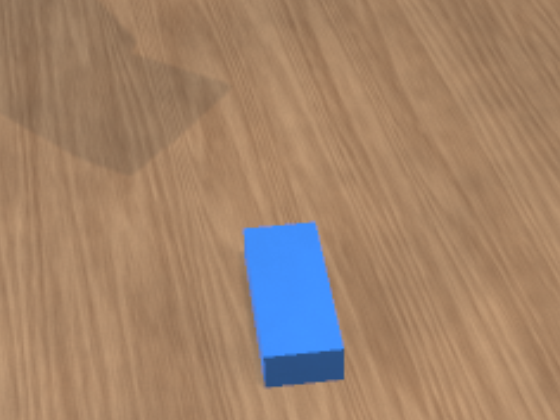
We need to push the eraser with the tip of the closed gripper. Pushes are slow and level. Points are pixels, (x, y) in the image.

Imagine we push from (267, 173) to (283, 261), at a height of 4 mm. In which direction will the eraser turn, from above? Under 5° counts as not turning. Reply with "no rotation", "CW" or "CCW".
no rotation

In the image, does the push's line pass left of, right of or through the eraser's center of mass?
Through it

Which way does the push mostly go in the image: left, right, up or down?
down
